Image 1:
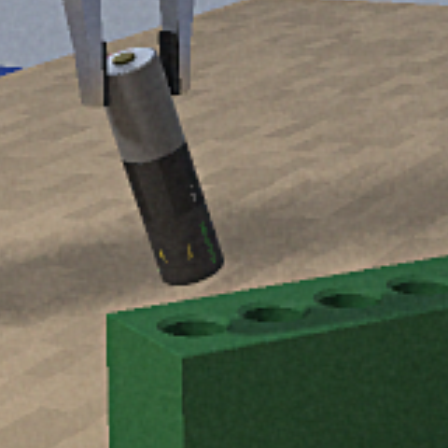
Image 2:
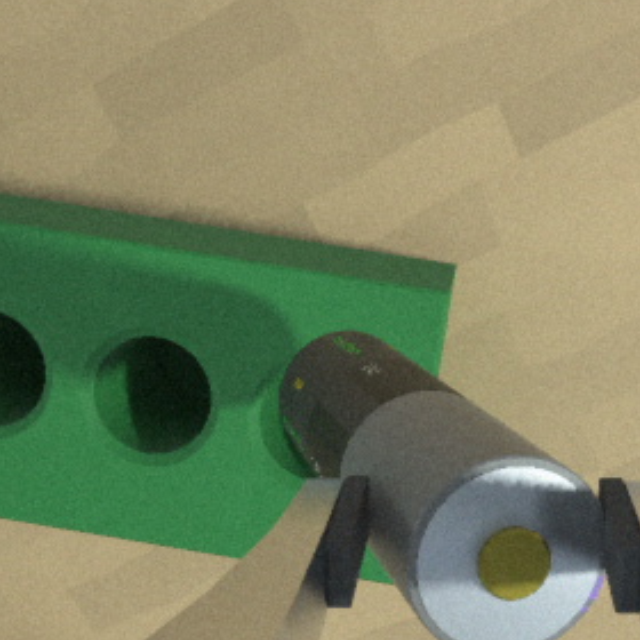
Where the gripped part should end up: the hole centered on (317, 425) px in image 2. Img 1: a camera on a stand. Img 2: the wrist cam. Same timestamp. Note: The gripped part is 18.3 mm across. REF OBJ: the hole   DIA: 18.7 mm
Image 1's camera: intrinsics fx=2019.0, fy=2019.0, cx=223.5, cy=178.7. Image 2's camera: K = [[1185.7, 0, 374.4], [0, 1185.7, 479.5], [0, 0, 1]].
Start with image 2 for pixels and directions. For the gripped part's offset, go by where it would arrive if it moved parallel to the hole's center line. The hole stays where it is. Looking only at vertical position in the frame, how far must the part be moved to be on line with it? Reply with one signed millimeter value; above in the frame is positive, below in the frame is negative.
-8 mm
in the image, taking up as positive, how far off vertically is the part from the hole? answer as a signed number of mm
+8 mm
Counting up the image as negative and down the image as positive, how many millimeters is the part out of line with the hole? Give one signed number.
-8 mm
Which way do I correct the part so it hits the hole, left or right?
left
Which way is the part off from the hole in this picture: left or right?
right
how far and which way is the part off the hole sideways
7 mm right
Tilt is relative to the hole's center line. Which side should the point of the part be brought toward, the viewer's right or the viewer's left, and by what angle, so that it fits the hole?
The viewer's right, 19°
